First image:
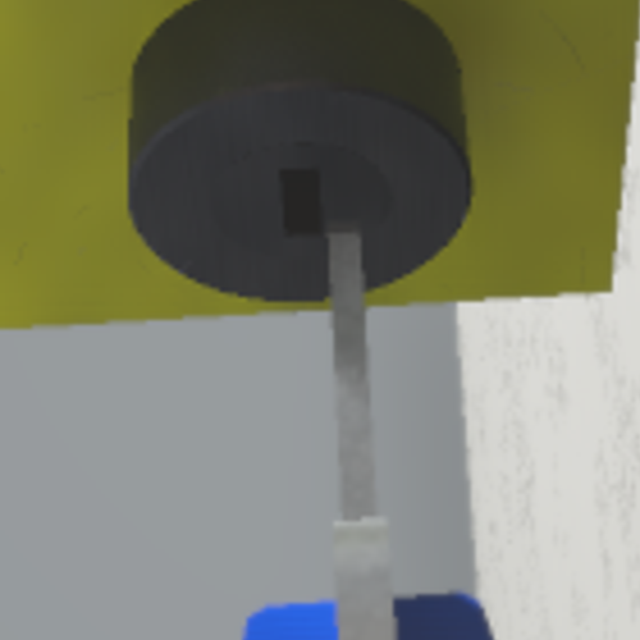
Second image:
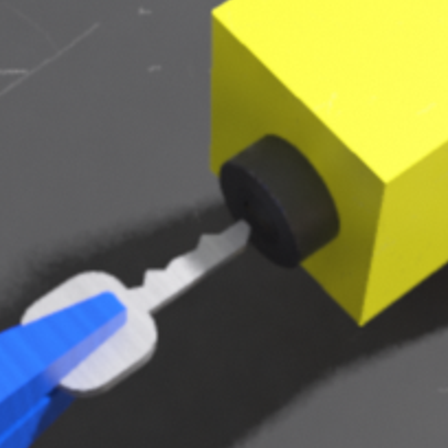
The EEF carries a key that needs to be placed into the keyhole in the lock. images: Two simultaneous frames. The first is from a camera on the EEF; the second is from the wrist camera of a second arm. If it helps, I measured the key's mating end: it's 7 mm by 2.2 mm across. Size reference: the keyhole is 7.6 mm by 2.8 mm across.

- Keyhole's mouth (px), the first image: (301,202)
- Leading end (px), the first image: (343,230)
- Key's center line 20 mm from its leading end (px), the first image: (357,469)
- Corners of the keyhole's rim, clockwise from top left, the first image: (279,169), (318,167), (323,234), (285,236)
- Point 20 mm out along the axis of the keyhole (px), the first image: (311,438)
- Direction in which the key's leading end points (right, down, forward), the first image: [-0.09, -0.76, 0.64]
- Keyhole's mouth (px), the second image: (257,216)
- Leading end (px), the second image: (245,226)
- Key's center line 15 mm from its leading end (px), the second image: (185,267)
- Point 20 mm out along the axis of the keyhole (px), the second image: (176,271)
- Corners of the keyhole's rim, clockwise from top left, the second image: (245,199), (270,225), (269,233), (244,207)
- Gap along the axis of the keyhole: 2.0 mm
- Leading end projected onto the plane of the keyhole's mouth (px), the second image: (253,221)
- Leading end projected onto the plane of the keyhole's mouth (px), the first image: (342,208)
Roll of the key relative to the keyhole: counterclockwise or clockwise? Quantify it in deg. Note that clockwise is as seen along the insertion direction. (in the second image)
0 degrees
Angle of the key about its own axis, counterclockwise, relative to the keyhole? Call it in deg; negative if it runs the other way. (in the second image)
0
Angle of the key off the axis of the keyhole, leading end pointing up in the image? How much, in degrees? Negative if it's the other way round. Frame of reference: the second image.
0
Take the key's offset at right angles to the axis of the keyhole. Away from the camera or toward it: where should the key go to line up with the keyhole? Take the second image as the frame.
Toward it
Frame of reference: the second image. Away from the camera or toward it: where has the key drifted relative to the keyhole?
Away from it
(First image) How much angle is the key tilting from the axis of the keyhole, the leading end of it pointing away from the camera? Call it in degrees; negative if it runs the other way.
0
